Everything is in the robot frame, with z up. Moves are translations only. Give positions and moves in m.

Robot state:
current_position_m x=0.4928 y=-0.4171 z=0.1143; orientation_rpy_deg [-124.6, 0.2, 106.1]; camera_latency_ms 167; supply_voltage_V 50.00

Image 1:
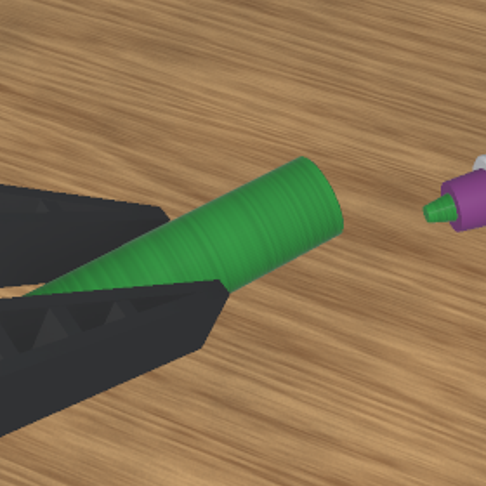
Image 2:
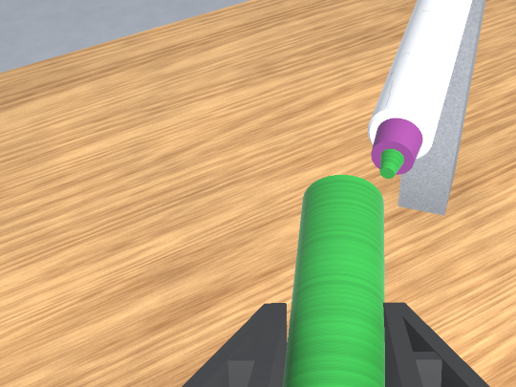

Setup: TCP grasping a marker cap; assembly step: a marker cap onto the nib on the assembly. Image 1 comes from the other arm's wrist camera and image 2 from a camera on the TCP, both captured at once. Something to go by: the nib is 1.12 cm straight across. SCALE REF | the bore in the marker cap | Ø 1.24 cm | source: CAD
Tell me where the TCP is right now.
x=0.4928 y=-0.4171 z=0.1143
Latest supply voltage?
50.00 V
